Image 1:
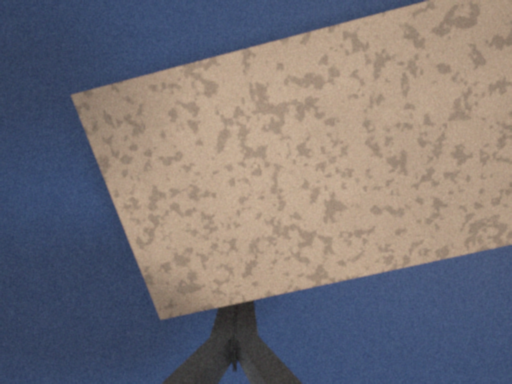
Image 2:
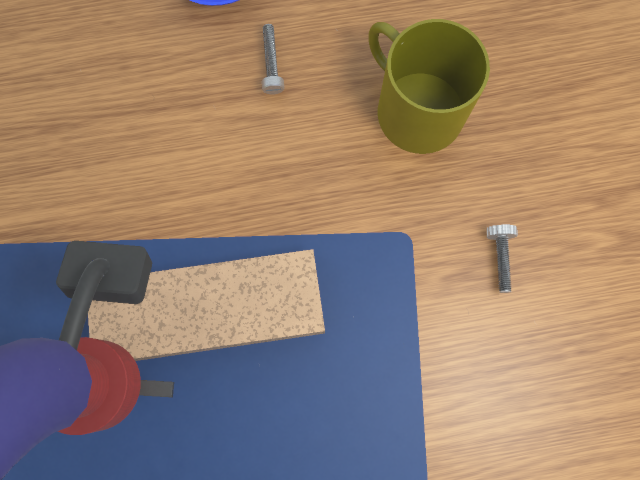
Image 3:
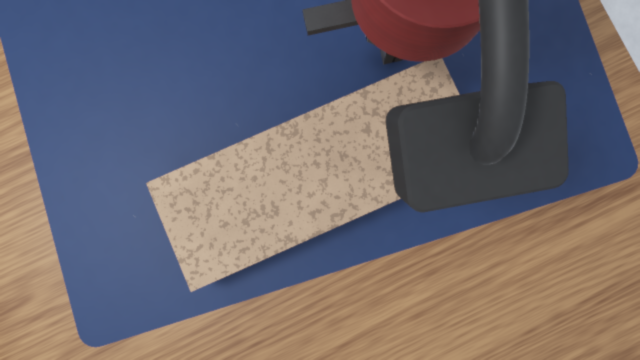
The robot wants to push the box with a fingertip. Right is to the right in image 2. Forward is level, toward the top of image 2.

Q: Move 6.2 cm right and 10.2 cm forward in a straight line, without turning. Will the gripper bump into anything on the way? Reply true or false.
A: true
